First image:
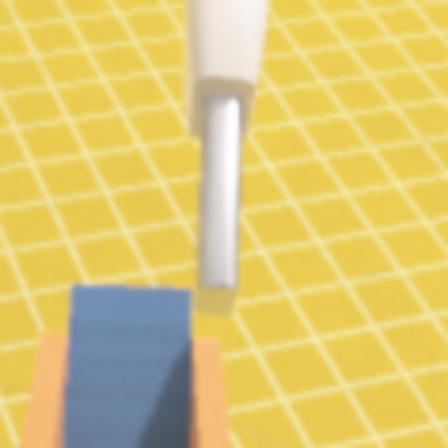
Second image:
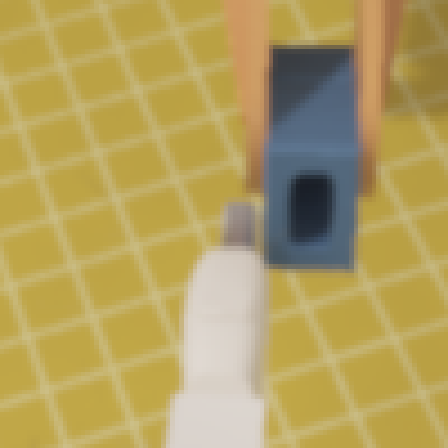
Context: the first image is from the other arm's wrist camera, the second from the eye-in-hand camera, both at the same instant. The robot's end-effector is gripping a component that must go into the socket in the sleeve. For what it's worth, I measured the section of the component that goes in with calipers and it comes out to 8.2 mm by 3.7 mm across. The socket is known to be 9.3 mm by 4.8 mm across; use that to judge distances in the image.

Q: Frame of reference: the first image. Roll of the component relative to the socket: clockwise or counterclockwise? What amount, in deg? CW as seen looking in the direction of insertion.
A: 0 degrees

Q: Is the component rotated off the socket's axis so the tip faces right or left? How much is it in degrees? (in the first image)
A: 1 degree left

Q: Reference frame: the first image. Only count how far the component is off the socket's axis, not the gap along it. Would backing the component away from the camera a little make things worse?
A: Yes

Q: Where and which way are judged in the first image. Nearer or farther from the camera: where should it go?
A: nearer
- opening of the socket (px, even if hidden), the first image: [130, 313]
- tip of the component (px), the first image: [215, 302]
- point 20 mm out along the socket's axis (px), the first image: [137, 110]
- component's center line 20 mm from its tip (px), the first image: [221, 101]
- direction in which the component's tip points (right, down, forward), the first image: [-0.07, 0.85, -0.51]
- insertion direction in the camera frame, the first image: [-0.05, 0.85, -0.53]
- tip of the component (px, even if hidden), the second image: [240, 234]
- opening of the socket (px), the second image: [310, 212]
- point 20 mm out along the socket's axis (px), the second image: [313, 298]
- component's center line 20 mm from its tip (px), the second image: [231, 320]
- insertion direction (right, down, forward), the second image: [0.07, -0.42, 0.91]
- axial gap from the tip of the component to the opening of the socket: 2 mm
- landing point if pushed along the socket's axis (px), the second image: [240, 226]
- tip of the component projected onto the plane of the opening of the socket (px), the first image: [215, 324]

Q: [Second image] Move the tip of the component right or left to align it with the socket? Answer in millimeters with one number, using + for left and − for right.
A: -8

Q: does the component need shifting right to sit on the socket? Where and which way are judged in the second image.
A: yes

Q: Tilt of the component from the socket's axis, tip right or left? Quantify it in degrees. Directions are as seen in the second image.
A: 1 degree right

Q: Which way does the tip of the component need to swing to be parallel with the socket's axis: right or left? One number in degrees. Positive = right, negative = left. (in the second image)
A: -1
